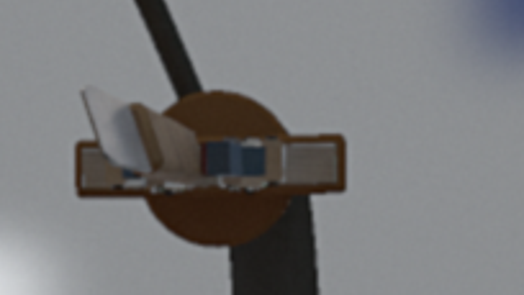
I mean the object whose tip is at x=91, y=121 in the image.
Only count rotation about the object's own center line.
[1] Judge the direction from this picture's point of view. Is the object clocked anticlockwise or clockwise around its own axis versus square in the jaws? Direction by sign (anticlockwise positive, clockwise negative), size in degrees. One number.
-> +19

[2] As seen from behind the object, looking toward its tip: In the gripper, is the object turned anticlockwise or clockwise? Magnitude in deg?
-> 19° clockwise

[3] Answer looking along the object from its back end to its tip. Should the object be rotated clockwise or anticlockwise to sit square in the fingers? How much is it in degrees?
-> 19° anticlockwise

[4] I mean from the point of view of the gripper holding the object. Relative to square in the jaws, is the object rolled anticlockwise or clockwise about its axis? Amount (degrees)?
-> 19° clockwise
